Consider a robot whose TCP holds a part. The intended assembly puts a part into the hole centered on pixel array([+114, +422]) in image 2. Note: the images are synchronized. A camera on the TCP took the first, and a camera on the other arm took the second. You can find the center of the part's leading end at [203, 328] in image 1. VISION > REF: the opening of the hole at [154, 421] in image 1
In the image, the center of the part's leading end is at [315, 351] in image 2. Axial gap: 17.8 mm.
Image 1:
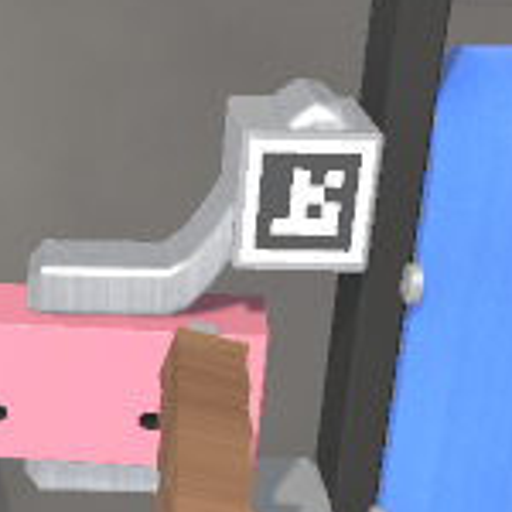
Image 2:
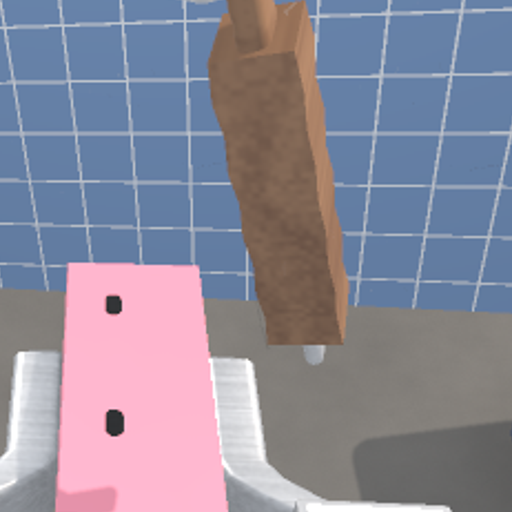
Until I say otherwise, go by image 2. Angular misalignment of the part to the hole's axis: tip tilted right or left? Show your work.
Tip at [315, 351]
30 mm back along its center line: [270, 103]
If it were straight, that would be at [388, 84]
The difference has a component of 114.3 px left
At about 12.73 px/mm, that's 114.3 / 12.73 = 9.0 mm
Its tail end leans asin(9.0 / 30) = 17° that way, so its tip points right
So: Right
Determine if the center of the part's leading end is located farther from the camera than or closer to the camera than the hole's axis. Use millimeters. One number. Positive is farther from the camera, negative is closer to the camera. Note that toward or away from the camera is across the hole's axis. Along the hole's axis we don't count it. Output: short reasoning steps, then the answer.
Image 2: tip at [315, 351], hole at [114, 422]
Image 1: tip at [203, 328], hole at [154, 421]
Let g be the gap along the axis, d the offset away from image 2's camera, and s the offset to the right in image 2
s ≈ 20.3 mm
In image 2 it looks 9.0 mm out along the axis: 0.66 g + 0.74 d - 0.1 s = 9.0
In image 1 it looks 4.8 mm across the axis (right is positive): -0.98 d + 0.19 s = 4.8
Solving: g = 17.8 mm, d = -1.0 mm
So: -1.0
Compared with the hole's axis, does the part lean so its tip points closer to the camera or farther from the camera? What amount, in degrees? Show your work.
If it were straight, the part would be seen about 48° from end-on
It's seen about 43° from end-on
Its tail end leans 48 - 43 = 5° closer to the camera, so its tip points farther from the camera
So: Farther, 5°
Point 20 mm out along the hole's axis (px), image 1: [149, 489]
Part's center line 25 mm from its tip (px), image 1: [203, 482]
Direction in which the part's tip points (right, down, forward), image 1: [0.07, -0.74, 0.67]
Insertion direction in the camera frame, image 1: [0.09, -0.49, 0.87]
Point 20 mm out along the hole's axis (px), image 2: [123, 296]
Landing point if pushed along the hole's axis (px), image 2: [285, 462]
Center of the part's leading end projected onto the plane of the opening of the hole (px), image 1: [203, 278]
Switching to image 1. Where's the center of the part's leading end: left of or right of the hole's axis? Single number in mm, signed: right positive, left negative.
5.5
